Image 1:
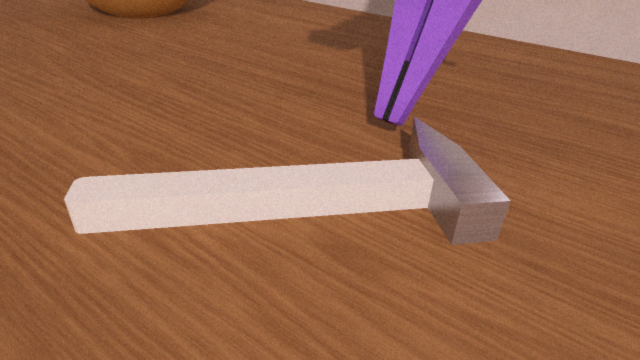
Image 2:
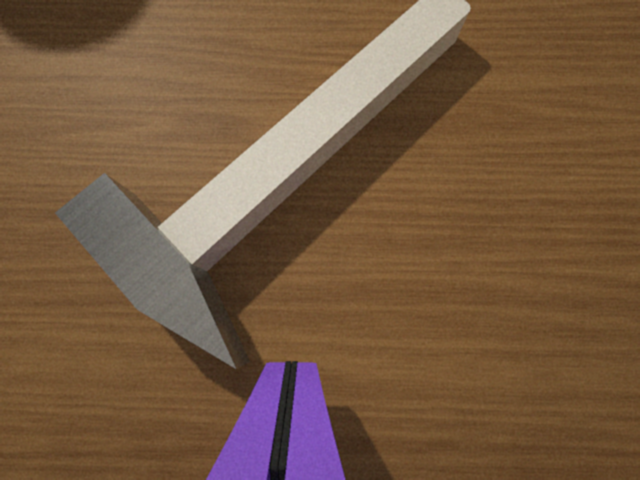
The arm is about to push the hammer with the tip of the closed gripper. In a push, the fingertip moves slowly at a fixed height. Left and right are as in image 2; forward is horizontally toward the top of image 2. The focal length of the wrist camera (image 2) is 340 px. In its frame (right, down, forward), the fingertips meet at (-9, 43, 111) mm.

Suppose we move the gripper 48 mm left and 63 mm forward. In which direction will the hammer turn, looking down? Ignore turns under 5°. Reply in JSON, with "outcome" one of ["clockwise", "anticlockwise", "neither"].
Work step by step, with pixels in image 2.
The push goes from (292, 371) to (167, 191).
In image 2, it goes mostly up.
The center of mass is at (175, 245).
The push's line passes right of the center of mass.
Pushing up, right of the center of mass, turns it counterclockwise.
Answer: {"outcome": "anticlockwise"}
